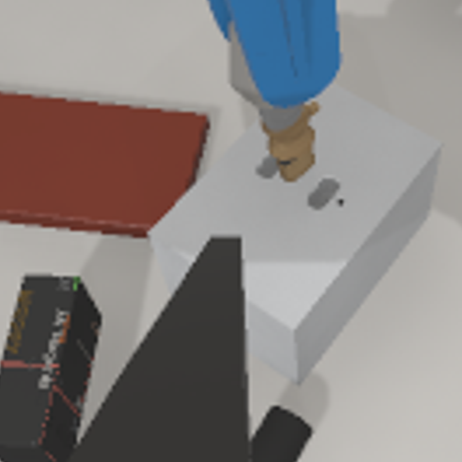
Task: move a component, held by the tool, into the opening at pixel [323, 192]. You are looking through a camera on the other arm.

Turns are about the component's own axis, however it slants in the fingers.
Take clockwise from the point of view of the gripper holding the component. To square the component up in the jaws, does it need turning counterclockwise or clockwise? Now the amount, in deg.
Clockwise, 16°
